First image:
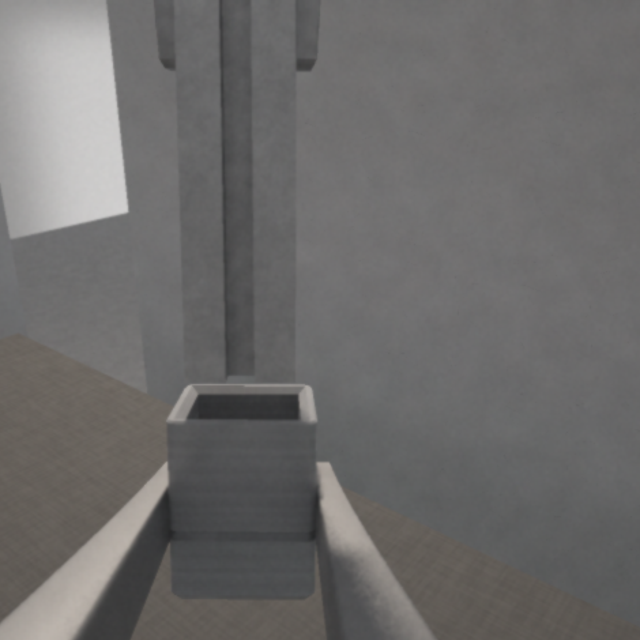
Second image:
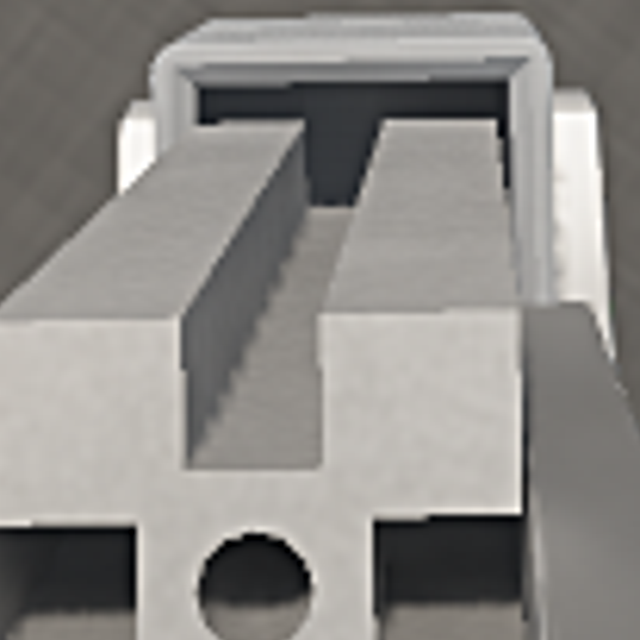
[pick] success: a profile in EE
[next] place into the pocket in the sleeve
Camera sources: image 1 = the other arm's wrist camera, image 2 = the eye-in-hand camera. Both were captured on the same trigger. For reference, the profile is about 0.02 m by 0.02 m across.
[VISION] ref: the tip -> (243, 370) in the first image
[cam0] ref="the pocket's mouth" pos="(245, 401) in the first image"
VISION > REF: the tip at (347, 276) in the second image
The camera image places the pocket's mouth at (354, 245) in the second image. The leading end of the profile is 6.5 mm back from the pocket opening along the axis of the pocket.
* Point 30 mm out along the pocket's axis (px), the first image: (244, 248)
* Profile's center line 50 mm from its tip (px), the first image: (240, 102)
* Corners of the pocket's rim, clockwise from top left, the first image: (198, 387), (298, 387), (301, 417), (182, 416)
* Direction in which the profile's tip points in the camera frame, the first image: [0.00, 0.98, 0.17]
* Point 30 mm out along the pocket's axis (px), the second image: (337, 310)
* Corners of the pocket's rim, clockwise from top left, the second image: (192, 86), (510, 79), (517, 404), (196, 412)
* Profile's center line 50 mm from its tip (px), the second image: (307, 414)
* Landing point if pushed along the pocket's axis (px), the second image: (350, 263)
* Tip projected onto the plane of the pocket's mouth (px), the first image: (243, 402)
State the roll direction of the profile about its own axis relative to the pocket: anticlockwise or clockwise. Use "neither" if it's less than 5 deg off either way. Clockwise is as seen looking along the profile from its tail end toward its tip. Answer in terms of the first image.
neither
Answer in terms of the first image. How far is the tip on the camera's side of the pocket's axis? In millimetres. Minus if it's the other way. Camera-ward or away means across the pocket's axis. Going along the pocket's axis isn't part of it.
1.2
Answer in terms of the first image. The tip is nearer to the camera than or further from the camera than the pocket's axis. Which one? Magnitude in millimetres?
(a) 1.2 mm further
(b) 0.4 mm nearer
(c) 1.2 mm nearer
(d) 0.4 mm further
c
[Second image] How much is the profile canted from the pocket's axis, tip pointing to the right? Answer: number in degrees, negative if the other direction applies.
0
